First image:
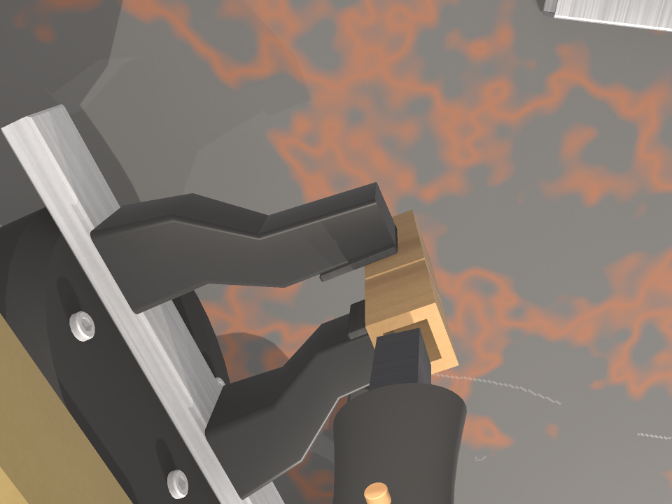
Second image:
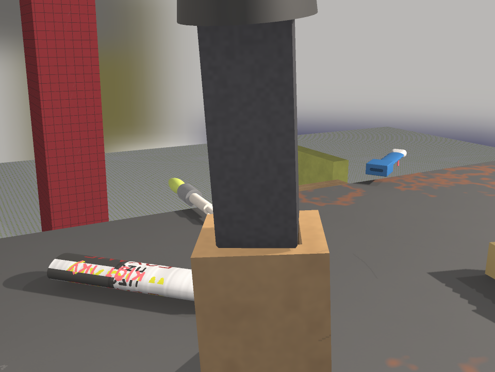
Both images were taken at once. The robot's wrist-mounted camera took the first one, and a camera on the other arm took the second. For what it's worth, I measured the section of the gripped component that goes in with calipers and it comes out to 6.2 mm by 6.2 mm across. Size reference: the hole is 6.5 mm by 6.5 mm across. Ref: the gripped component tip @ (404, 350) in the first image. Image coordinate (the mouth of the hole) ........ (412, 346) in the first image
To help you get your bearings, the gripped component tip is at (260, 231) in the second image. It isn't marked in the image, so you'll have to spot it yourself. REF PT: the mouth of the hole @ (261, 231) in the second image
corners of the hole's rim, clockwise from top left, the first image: (382, 333), (426, 318), (441, 358), (398, 372)
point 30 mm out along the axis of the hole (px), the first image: (432, 479)
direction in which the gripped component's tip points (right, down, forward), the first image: [0.13, -0.36, 0.92]
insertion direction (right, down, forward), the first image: [0.03, -0.33, 0.94]
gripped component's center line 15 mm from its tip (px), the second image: (250, 40)
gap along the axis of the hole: 0.5 mm
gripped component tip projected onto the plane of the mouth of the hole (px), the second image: (260, 236)
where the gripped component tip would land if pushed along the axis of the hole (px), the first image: (404, 348)
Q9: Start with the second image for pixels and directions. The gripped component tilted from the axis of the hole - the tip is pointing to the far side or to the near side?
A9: far side
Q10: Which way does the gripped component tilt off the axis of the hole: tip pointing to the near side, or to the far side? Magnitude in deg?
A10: far side, 5.9°
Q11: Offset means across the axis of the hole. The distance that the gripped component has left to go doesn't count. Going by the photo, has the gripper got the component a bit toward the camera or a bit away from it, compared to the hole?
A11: A bit toward the camera, 1.3 mm.
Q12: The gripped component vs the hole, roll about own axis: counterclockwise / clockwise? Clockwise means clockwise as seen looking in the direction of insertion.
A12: clockwise
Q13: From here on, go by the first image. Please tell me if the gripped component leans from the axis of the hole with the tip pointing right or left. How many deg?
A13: right, 5.7°
